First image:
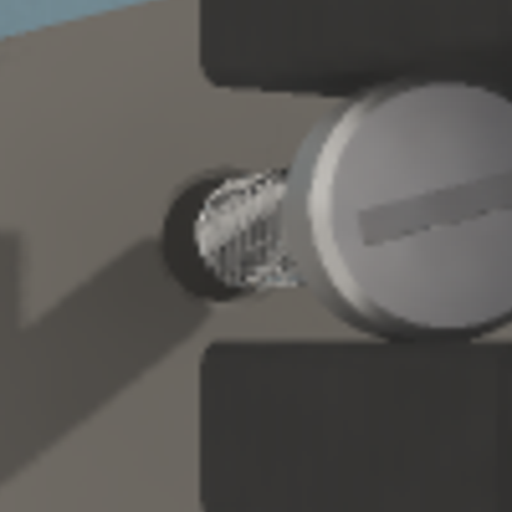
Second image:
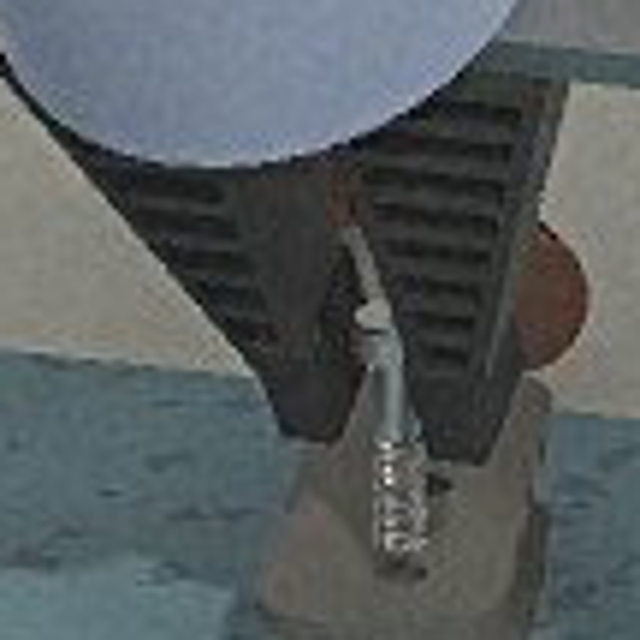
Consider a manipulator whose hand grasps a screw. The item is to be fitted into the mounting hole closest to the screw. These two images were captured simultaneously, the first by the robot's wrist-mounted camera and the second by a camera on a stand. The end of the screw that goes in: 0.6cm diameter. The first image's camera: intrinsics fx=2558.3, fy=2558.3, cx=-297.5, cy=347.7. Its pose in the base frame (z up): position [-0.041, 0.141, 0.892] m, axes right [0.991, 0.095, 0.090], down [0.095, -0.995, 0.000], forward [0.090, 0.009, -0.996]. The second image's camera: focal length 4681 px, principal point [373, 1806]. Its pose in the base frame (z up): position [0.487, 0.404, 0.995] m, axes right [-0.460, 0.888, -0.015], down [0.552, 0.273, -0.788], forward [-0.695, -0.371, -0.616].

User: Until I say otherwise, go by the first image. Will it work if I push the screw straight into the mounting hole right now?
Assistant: Yes. It's lined up and straight, so push it straight in.
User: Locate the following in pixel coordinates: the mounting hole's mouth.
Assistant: [224, 239]
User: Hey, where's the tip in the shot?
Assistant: [249, 233]
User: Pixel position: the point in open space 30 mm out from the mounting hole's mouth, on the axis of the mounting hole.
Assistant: [432, 209]
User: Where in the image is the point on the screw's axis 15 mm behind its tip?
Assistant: [343, 220]
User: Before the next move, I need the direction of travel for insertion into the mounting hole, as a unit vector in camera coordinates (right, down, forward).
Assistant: [-0.09, 0.00, 1.00]
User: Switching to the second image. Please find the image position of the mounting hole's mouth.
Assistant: [399, 570]
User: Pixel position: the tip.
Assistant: [399, 543]
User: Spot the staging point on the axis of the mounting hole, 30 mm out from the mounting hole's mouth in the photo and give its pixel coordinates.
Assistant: [396, 330]
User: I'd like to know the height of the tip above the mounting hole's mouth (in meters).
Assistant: 0.0036
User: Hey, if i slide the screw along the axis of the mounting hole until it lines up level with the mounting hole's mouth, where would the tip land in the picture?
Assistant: [399, 571]
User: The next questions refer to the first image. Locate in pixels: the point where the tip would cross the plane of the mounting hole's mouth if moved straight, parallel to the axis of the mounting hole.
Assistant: [229, 236]
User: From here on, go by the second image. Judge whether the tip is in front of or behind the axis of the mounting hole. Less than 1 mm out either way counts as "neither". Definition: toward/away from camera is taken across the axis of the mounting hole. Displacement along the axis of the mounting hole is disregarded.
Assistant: neither
